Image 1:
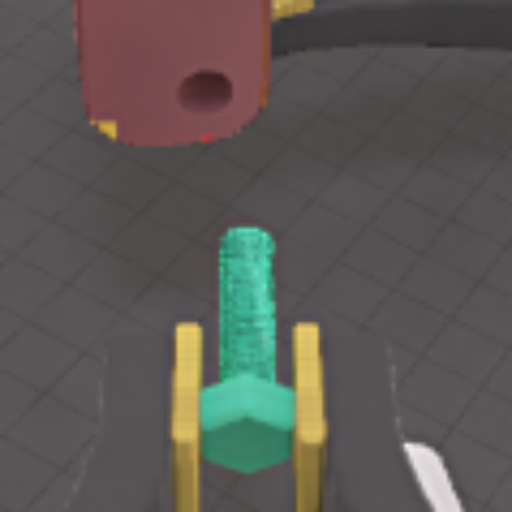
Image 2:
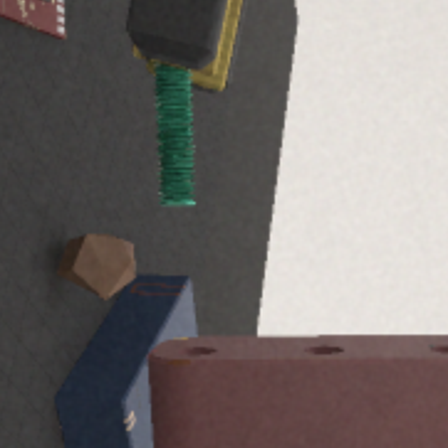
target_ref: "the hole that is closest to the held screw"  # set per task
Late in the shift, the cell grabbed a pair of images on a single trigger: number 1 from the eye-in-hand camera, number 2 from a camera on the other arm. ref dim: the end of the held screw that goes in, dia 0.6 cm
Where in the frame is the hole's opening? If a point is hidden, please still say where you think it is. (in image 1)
(205, 93)
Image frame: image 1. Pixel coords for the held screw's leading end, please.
(246, 244)
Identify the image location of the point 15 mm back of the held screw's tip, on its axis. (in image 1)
(246, 345)
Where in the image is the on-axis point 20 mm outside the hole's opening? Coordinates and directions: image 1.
(225, 209)
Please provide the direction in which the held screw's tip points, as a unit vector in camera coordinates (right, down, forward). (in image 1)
[0.03, -0.76, 0.65]
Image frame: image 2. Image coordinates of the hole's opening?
(196, 351)
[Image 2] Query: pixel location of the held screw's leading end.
(177, 204)
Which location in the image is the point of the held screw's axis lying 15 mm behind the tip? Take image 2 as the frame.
(174, 105)
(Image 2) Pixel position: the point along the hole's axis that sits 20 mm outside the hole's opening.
(190, 230)
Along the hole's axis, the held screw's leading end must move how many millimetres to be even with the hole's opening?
24 mm
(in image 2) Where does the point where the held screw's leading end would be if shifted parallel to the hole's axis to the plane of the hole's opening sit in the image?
(185, 353)
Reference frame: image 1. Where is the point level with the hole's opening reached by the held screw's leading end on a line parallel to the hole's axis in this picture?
(220, 103)
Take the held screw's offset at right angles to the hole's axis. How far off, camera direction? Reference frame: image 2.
2 mm too close to the camera.
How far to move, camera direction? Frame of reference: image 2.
2 mm away from the camera.
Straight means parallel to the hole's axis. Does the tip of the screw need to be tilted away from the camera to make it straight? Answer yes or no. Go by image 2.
yes
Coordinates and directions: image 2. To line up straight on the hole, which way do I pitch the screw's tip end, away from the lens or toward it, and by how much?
Away from the lens, 7°
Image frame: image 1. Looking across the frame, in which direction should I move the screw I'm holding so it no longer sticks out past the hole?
To the left.
